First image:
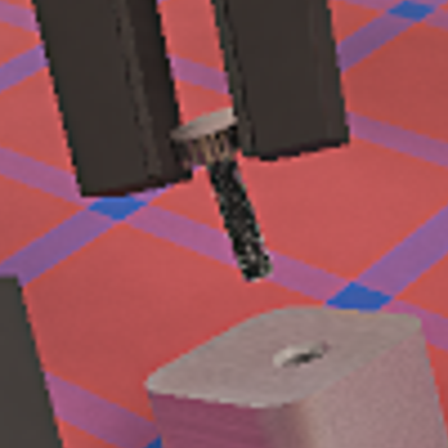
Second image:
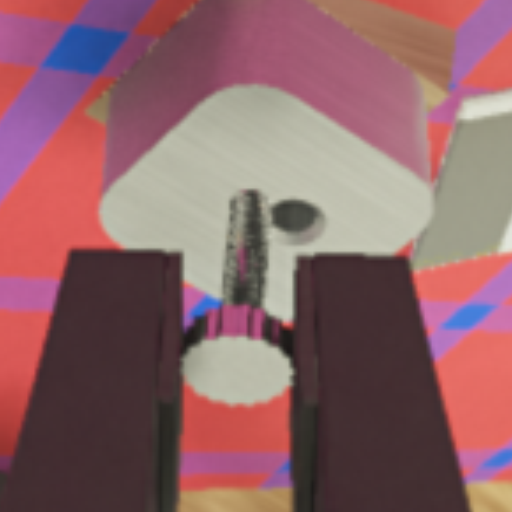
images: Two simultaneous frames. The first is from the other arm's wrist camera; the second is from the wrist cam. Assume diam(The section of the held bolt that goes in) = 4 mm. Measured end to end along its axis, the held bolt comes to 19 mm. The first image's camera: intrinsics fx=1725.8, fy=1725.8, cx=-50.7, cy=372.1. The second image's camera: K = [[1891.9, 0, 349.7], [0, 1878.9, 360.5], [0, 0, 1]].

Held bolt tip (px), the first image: (258, 274)
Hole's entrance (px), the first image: (300, 353)
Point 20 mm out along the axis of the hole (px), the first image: (258, 189)
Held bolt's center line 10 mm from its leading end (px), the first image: (232, 198)
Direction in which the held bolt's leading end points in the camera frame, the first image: [0.36, 0.88, 0.32]
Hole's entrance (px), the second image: (293, 222)
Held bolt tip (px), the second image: (251, 202)
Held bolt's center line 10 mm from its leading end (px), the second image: (244, 286)
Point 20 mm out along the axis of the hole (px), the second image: (295, 378)
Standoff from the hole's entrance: 7.3 mm
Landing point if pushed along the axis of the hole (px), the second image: (251, 148)
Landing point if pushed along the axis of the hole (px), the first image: (273, 331)
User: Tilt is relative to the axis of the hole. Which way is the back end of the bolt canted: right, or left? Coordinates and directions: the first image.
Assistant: It's canted left.
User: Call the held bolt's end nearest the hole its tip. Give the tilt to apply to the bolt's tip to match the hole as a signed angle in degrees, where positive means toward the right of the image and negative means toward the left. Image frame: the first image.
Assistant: -3.7°
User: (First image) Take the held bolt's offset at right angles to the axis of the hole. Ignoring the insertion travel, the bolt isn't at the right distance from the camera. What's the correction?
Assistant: Bring it closer to the camera.
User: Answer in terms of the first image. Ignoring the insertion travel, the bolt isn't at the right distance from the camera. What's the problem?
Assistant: It's too far from the camera.
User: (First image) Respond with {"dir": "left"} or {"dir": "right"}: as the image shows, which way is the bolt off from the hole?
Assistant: {"dir": "left"}
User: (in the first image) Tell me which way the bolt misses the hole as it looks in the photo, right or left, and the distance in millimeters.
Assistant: Left, 2.4 millimeters
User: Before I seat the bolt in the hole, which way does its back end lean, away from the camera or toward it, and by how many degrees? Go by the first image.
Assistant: Toward the camera, by 2.3 degrees.
